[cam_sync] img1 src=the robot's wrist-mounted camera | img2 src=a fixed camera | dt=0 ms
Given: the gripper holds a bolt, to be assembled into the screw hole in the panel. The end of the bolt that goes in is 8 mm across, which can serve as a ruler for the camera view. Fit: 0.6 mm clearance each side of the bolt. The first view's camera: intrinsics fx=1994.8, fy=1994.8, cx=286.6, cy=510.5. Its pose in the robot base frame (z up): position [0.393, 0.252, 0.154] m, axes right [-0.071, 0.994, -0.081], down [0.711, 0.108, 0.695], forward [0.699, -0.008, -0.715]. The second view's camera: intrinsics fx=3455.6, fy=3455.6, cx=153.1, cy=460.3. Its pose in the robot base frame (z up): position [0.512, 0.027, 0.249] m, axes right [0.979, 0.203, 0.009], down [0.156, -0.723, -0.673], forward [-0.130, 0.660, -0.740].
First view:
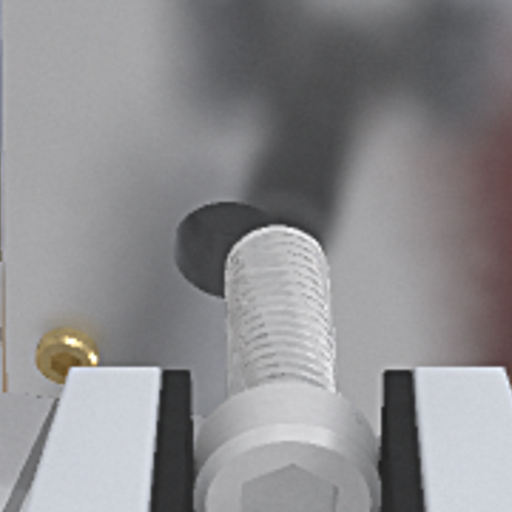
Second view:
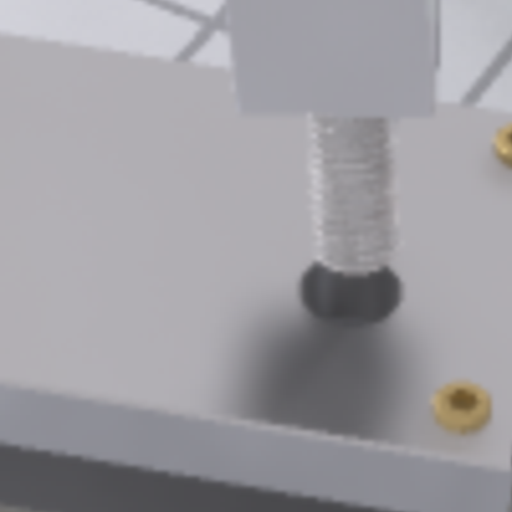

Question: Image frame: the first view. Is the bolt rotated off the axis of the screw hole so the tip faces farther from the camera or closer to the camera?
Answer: Farther

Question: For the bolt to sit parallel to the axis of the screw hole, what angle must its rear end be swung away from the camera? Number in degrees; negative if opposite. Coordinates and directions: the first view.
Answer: 5.4

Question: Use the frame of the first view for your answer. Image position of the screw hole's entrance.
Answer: [232, 251]

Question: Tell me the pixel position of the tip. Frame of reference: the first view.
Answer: [276, 268]

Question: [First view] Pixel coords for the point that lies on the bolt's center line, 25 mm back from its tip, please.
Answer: [286, 472]

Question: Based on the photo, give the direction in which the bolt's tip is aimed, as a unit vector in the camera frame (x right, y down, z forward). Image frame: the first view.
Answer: [-0.03, -0.64, 0.77]

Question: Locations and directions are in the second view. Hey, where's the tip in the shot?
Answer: [356, 249]

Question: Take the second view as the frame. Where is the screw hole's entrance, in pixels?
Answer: [350, 290]

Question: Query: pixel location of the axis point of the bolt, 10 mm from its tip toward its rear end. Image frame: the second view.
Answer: [354, 158]

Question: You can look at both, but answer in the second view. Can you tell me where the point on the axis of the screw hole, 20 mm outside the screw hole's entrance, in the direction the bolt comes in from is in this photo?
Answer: [362, 123]

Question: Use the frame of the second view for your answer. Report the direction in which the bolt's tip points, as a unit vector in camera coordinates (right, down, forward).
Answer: [0.05, 0.76, 0.65]

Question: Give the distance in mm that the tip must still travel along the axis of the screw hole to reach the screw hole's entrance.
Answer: 1.6 mm

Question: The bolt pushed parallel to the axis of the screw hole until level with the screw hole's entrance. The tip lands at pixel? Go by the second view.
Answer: [355, 262]

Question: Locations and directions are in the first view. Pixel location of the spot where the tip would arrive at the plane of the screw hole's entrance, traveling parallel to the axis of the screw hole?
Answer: [278, 255]

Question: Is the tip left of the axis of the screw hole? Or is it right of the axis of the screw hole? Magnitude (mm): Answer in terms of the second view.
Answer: Right, 0.3 mm

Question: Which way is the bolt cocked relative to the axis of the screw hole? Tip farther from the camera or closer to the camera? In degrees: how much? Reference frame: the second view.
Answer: Closer, 6.6°

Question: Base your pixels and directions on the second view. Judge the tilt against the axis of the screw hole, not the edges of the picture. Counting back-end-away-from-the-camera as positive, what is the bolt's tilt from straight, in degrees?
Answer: 6.6 degrees
